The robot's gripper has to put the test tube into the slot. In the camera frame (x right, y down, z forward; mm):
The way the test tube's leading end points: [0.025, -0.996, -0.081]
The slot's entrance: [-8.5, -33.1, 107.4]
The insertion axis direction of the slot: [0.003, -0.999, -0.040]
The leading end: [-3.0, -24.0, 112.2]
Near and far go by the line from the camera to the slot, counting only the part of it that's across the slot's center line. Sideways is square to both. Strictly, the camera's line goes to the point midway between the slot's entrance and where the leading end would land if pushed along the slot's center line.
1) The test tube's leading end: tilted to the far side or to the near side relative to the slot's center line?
Near side

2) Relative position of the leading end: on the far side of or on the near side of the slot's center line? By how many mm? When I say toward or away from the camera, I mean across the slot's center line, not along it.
4.1 mm to the far side

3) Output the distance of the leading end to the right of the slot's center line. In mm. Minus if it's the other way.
+5.7

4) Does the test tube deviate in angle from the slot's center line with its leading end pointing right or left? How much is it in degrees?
1 degree right
